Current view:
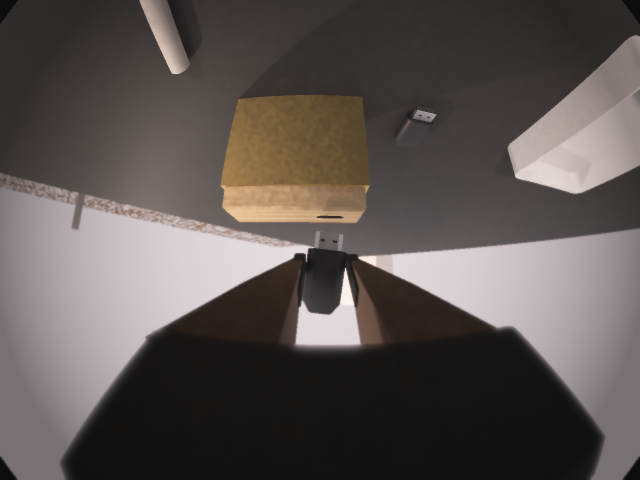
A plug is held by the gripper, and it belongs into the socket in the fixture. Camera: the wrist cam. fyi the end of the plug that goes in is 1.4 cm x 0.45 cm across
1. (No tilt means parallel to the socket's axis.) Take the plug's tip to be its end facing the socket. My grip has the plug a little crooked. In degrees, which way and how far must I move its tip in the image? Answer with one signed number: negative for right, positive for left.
7°
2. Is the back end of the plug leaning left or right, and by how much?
Left, 7°
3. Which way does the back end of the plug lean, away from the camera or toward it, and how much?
Away from the camera, 9 degrees.
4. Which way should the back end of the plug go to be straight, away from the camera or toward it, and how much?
Toward the camera, 9 degrees.
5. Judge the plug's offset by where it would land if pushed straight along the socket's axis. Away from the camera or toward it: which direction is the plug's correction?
Away from the camera.
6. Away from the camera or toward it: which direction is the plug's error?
Toward the camera.
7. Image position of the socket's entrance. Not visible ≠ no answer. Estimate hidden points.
(330, 217)
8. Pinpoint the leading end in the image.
(329, 232)
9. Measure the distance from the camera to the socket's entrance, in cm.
13.0 cm
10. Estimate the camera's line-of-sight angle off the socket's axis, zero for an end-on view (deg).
74°
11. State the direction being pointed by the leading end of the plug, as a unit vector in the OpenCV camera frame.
[0.12, -0.99, 0.01]
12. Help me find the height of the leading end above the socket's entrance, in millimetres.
9.6 mm
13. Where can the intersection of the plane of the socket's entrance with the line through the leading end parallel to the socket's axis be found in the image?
(329, 214)
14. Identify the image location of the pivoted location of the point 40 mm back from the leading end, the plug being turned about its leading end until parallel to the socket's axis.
(329, 311)
